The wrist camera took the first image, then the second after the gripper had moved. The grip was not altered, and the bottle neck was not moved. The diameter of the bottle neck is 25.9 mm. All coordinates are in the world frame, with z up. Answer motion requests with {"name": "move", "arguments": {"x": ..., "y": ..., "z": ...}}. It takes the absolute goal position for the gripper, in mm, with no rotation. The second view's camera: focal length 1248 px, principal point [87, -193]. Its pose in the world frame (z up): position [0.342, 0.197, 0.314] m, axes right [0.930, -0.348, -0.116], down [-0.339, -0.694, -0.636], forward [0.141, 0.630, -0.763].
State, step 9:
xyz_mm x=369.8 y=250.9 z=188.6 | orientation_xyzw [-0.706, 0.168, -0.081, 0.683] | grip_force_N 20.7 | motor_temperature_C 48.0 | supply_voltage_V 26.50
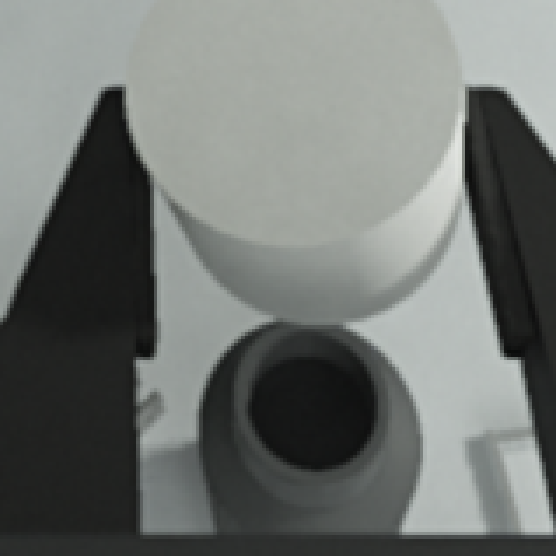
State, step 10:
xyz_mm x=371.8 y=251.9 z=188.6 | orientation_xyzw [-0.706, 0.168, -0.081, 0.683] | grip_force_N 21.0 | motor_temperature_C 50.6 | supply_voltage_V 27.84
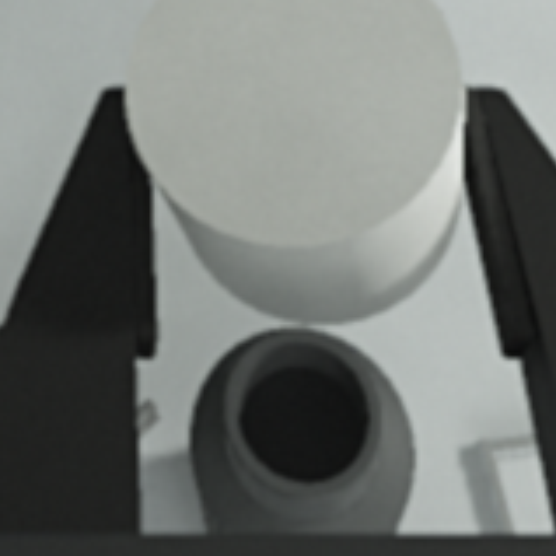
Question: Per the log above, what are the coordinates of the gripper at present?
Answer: x=371.8 y=251.9 z=188.6

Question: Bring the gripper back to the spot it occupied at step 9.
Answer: {"name": "move", "arguments": {"x": 369.8, "y": 250.9, "z": 188.6}}
